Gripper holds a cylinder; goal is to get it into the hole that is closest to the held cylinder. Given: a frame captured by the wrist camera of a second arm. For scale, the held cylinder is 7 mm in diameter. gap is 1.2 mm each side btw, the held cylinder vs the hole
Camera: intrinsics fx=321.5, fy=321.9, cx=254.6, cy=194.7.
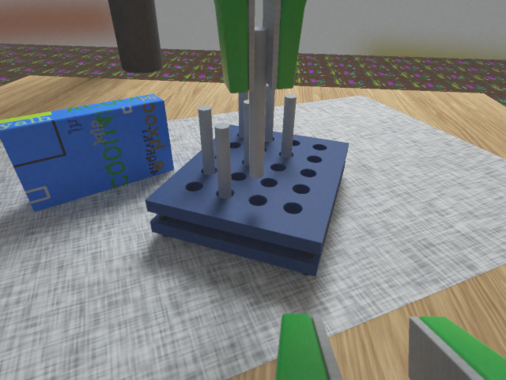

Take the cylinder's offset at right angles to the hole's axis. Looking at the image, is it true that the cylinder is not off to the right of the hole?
Yes

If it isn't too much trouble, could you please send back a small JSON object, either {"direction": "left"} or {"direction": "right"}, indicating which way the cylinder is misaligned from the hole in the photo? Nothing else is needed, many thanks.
{"direction": "left"}

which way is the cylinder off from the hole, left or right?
left

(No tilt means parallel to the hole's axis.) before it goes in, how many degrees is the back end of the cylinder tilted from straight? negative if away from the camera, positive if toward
+2.9°

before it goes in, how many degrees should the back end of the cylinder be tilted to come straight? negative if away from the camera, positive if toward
-2.9°

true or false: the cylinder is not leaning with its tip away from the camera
false

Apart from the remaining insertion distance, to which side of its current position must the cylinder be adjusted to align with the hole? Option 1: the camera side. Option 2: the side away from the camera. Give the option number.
2

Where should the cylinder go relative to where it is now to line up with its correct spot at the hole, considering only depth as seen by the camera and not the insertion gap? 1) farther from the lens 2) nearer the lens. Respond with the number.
1
